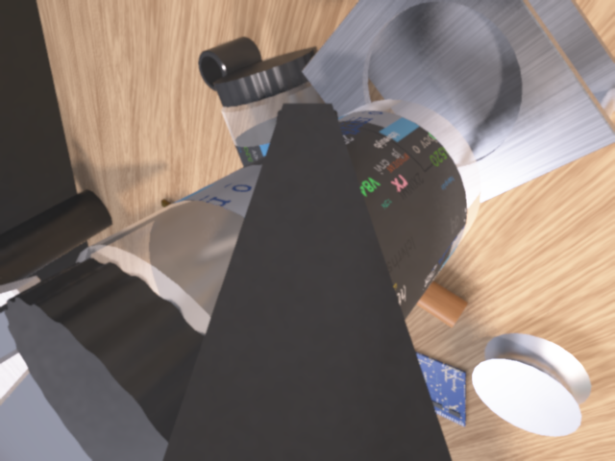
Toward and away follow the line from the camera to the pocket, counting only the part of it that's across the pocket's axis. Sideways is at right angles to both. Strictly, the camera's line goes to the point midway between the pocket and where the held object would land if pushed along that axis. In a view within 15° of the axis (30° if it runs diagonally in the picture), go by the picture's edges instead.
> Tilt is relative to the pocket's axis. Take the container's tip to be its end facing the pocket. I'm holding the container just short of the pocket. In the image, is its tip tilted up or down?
Down
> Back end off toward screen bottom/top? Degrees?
Toward screen top, 2.1°
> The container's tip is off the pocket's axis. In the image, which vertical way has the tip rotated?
Down
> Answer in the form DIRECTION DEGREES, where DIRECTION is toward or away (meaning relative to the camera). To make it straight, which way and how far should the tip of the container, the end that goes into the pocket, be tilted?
toward 6.7
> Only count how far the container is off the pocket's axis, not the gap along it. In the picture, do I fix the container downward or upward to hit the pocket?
Fix it upward in the picture.
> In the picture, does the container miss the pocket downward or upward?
It misses downward in the picture.
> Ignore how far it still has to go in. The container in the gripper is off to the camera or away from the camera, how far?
Away from the camera, 12 mm.
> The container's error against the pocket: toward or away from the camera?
Away
